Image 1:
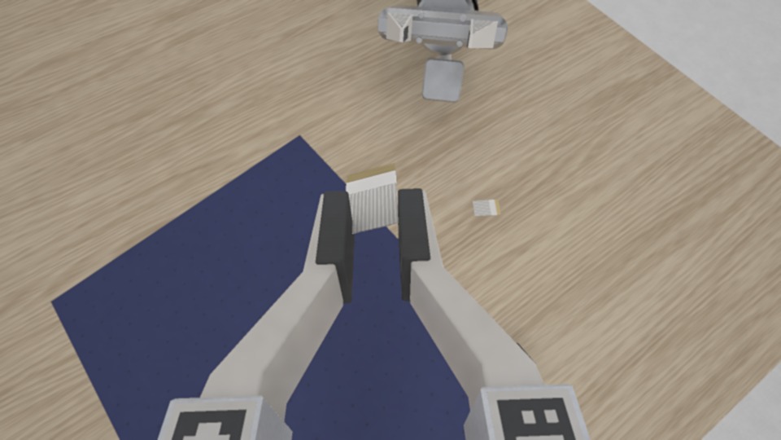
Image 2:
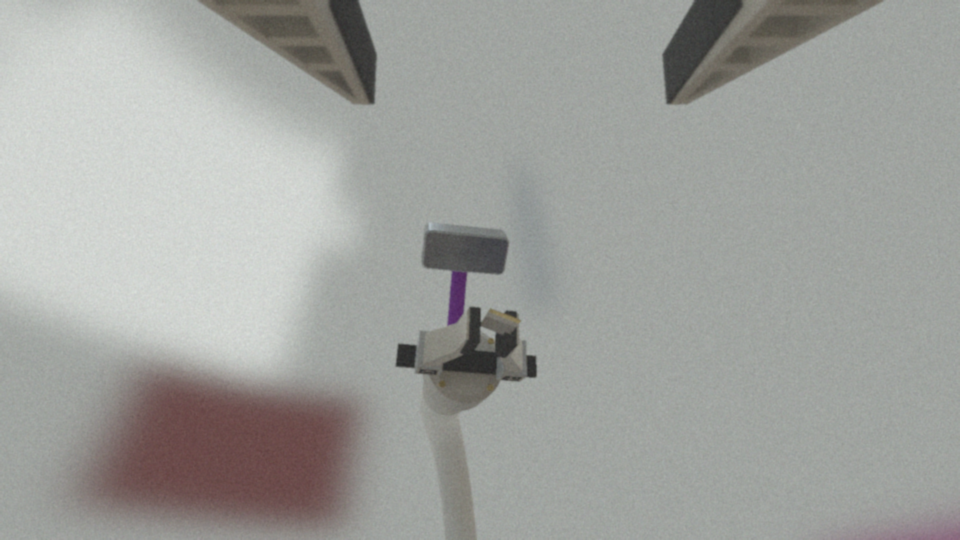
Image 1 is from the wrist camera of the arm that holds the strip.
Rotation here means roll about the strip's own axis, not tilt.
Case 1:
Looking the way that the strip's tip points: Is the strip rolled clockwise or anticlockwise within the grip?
anticlockwise

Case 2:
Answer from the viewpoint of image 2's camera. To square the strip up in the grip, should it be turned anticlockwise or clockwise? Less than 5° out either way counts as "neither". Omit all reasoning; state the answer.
anticlockwise

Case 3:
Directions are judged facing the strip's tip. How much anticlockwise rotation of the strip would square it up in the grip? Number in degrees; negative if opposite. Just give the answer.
16.5
